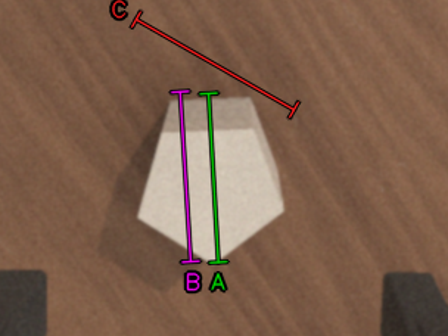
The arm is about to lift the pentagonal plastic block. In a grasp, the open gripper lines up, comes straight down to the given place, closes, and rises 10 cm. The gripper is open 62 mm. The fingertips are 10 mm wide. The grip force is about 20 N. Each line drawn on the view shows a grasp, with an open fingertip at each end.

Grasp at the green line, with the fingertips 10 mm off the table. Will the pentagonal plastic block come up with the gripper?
Yes
